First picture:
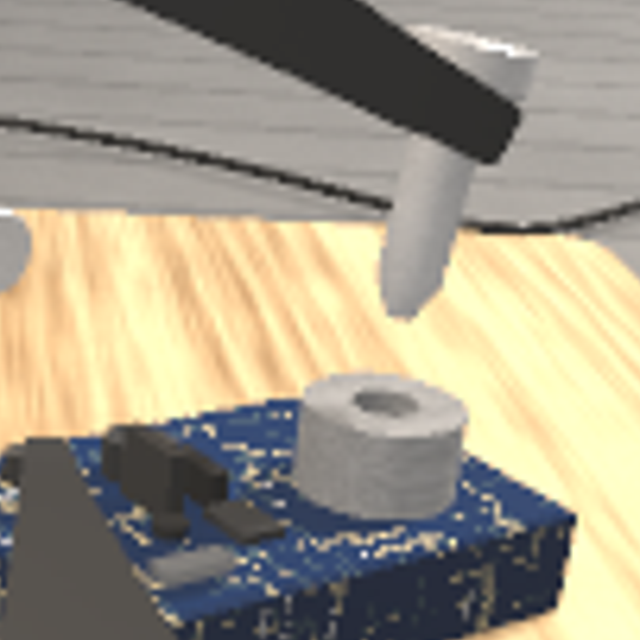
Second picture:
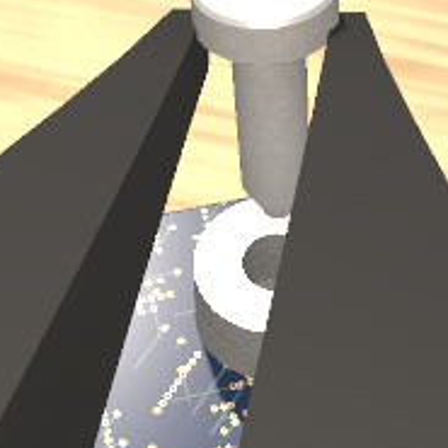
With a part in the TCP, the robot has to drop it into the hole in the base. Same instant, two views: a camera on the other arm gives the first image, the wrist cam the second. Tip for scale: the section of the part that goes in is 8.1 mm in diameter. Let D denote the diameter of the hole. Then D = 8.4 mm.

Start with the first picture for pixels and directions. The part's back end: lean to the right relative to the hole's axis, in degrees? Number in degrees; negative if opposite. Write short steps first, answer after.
Tip at (398, 317)
30 mm back along its center line: (466, 66)
If it were straight, that would be at (435, 66)
The difference has a component of 30.3 px to the right
At about 8.94 px/mm, that's 30.3 / 8.94 = 3.4 mm
Its back end leans asin(3.4 / 30) = 7° that way, so its tip points to the left
So: 7
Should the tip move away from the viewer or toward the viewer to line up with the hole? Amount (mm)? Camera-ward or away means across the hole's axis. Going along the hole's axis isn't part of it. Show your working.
The first picture: tip at (398, 317), hole at (385, 403)
The second picture: tip at (278, 209), hole at (276, 262)
Let g be the gap along the axis, d the offset away from the first picture's camera, and s the offset to the right in the first picture
s ≈ 0.0 mm
In the first picture it looks 10.3 mm out along the axis: 0.93 g + 0.37 d = 10.3
In the second picture it looks 0.0 mm across the axis (right is positive): -0.89 d + 0.46 s = 0.0
Solving: g = 11.1 mm, d = 0.0 mm
So: 0.0 mm
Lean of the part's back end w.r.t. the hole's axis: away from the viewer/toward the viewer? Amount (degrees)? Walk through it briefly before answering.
If it were straight, the part would be seen about 71° from end-on
It's seen about 79° from end-on
Its back end leans 79 - 71 = 8° away from the viewer, so its tip points toward the viewer
So: Away, 8°
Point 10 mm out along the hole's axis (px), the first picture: (396, 326)
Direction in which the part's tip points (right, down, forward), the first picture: [-0.21, 0.93, 0.31]
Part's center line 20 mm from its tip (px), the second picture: (270, 78)
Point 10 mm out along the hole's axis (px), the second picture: (278, 214)
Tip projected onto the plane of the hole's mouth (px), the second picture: (275, 262)
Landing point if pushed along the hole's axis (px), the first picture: (385, 403)
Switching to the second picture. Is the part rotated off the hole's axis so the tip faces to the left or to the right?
Right
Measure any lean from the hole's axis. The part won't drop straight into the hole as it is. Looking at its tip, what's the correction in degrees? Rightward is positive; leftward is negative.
-5°
